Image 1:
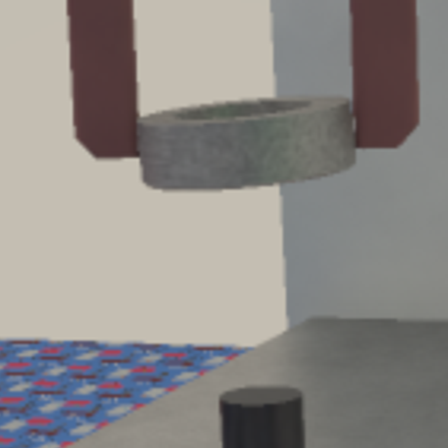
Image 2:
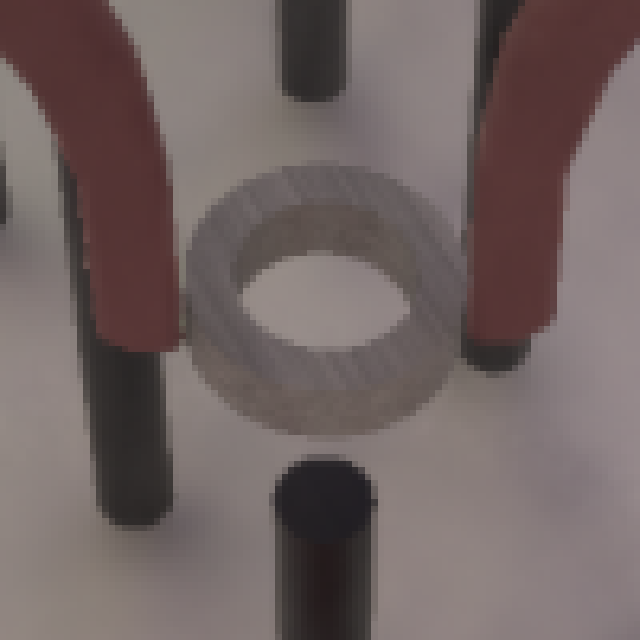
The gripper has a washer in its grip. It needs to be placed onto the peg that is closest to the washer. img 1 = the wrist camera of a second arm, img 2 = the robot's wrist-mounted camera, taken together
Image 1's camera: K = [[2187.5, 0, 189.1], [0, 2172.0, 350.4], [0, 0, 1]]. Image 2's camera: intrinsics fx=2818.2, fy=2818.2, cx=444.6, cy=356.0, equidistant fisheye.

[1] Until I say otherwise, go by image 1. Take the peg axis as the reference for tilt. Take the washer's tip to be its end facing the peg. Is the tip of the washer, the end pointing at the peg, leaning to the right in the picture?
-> Yes

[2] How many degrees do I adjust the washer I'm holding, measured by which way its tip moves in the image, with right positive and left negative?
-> -2.3°

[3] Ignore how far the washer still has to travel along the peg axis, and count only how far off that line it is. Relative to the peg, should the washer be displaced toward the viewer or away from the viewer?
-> Away from the viewer
